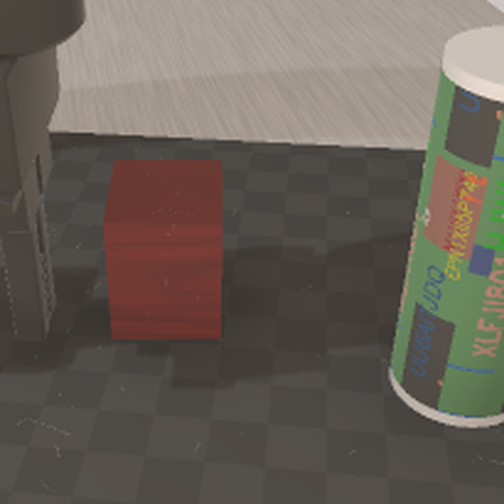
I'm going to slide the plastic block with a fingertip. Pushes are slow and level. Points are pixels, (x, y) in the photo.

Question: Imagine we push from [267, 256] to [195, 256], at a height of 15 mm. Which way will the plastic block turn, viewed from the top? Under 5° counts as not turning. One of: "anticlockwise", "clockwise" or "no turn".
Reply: anticlockwise
